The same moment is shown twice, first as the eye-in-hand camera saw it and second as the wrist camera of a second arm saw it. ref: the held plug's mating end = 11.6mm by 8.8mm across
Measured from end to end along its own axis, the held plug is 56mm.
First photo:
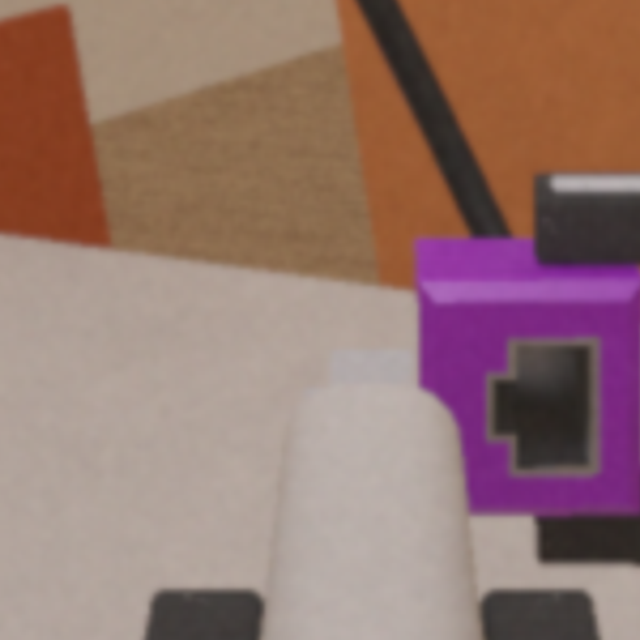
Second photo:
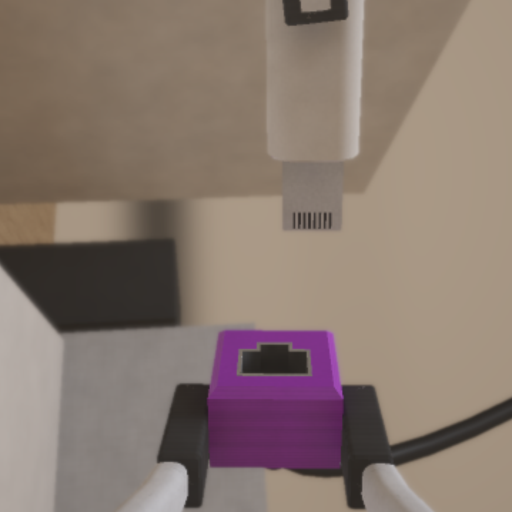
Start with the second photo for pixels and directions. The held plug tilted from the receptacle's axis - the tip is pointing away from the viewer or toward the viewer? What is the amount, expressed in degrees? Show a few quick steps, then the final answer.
Tip at (311, 224)
30 mm back along its center line: (313, 74)
If it were straight, that would be at (315, 74)
The difference has a component of 0.1 px toward the viewer
At about 0.9 px/mm, that's 0.1 / 0.9 = 0.1 mm
Its tail end leans asin(0.1 / 30) = 0° that way
So: 0 degrees
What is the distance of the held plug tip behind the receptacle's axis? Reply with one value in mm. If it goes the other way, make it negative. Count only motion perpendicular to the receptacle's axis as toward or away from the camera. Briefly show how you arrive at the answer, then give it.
The second photo: tip at (311, 224), receptacle at (274, 362)
The first photo: tip at (371, 415), receptacle at (553, 406)
Let g be the gap along the axis, d the offset away from the second photo's camera, and s the offset to the right in the second photo
s ≈ 6.6 mm
In the second photo it looks 26.4 mm out along the axis: 0.83 g + 0.56 d - 0.02 s = 26.4
In the first photo it looks -15.1 mm across the axis (right is positive): -0.97 d + 0.25 s = -15.1
Solving: g = 20.3 mm, d = 17.3 mm
So: 17.3
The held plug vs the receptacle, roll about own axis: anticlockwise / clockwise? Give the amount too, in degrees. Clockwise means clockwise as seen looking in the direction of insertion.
clockwise, 1 degree
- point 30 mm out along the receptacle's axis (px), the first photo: (587, 543)
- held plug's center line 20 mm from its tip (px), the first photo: (371, 516)
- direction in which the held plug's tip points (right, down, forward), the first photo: [0.01, -0.14, 0.99]
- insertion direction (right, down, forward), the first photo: [0.01, -0.13, 0.99]
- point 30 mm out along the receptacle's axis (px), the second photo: (275, 209)
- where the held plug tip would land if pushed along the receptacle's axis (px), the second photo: (309, 314)
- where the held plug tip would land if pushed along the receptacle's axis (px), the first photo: (372, 336)
